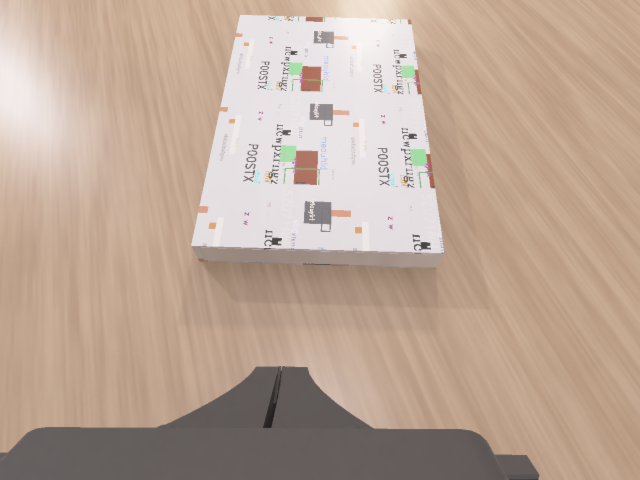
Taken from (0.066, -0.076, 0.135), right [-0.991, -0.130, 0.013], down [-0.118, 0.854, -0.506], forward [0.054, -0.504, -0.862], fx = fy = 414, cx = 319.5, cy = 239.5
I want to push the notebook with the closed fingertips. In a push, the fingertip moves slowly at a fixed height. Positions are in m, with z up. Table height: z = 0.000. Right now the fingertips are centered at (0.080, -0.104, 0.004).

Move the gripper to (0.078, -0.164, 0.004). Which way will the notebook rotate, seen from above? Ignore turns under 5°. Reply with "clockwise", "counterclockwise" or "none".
none

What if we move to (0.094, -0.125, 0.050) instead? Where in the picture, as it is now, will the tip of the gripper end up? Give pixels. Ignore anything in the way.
(225, 231)
